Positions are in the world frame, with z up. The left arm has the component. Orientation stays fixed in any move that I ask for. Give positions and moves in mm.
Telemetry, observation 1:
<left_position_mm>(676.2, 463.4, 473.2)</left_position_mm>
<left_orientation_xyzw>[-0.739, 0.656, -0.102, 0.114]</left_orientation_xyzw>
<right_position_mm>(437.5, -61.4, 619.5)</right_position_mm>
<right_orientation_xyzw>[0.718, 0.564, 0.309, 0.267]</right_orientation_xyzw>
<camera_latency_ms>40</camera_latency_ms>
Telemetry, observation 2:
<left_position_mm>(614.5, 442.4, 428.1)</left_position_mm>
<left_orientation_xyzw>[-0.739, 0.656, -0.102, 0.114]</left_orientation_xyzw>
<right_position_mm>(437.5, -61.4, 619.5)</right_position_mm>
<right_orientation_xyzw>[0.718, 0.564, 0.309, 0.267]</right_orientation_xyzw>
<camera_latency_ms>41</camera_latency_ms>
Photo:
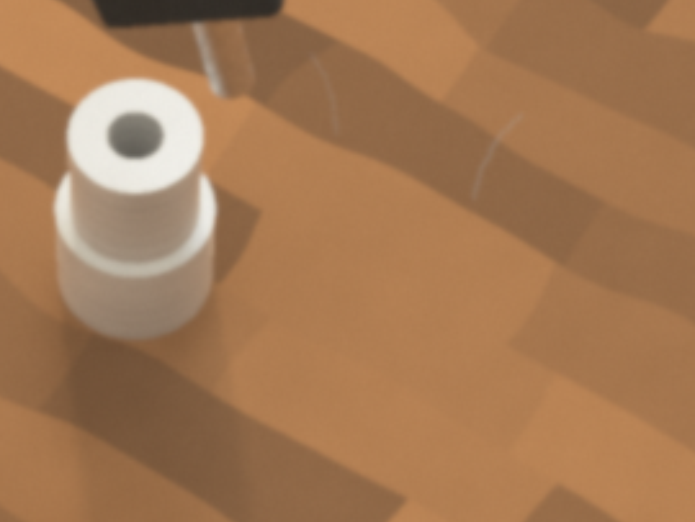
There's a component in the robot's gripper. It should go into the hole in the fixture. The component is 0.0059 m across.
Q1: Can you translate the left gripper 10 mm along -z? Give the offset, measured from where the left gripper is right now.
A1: (0.0, 0.0, -10.0)
